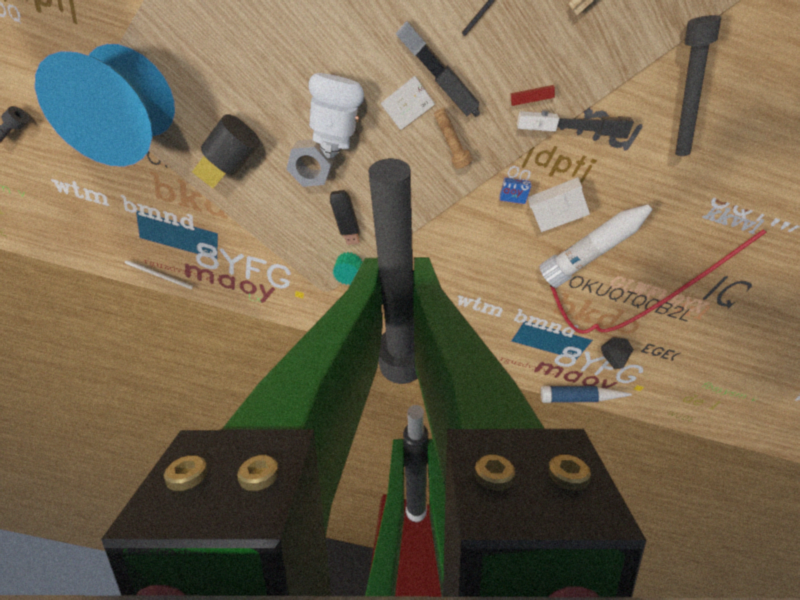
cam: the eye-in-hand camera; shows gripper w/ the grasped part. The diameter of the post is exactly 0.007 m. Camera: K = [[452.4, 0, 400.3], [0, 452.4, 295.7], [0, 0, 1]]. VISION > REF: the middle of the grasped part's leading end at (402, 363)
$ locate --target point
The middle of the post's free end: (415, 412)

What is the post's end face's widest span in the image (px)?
16 px
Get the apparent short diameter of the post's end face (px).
14 px
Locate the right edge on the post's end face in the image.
(423, 411)
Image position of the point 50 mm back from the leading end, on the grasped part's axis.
(396, 275)
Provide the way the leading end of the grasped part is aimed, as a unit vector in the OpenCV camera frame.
[0.04, 0.64, 0.77]
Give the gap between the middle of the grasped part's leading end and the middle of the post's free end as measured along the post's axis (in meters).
0.0336 m
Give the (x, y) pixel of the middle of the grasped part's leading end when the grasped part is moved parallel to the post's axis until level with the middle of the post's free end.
(404, 409)
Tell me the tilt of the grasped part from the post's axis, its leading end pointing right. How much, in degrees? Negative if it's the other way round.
1
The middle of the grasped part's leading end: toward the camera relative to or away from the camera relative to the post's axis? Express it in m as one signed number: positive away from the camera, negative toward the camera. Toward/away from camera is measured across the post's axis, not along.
0.0013
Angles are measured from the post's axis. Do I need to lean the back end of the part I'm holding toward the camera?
No.
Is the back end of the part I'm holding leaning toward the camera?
Yes.
